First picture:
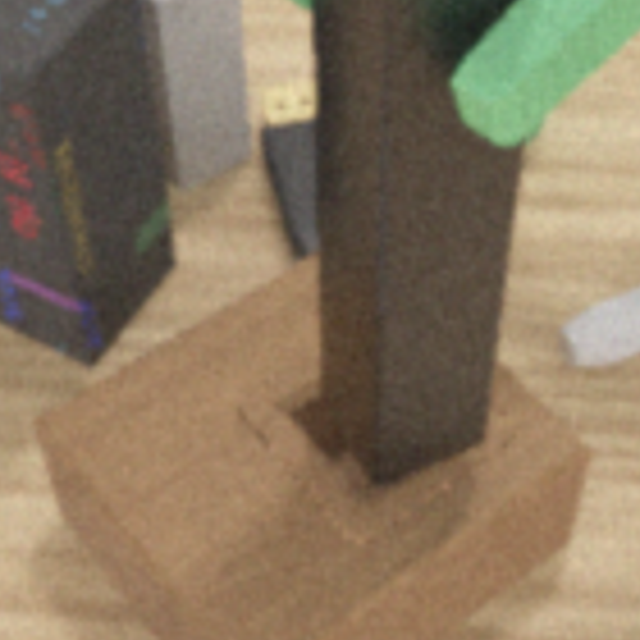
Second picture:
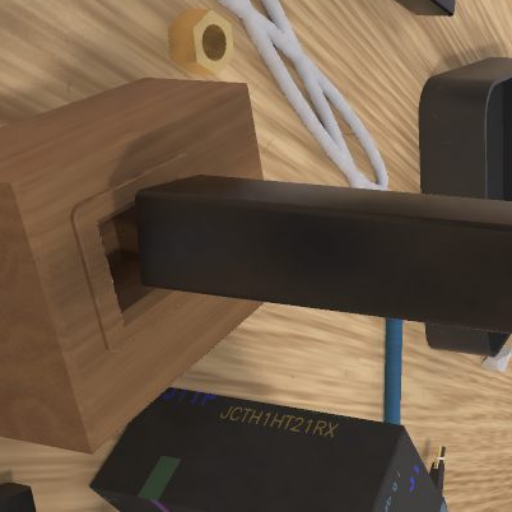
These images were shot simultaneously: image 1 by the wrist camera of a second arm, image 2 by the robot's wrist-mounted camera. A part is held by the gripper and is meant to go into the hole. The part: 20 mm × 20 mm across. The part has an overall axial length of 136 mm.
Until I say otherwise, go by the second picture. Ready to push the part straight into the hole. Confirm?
No. Turn the part 11.5° counterclockwise, as seen from its back end. Move the part 4.7 mm toward the bottom of the picture and 3.5 mm to the far side. Then guide it straight in.
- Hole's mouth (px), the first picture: [375, 417]
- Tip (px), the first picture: [402, 416]
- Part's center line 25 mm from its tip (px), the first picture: [407, 321]
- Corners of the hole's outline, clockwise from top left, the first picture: [287, 408], [386, 345], [464, 427], [364, 495]
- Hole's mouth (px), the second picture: [153, 248]
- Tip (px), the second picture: [174, 228]
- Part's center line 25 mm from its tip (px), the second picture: [279, 239]
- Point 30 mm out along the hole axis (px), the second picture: [276, 262]
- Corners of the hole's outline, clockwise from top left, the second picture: [106, 225], [177, 186], [194, 267], [129, 314]
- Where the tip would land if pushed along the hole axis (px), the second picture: [146, 225]
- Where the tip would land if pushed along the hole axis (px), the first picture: [401, 440]
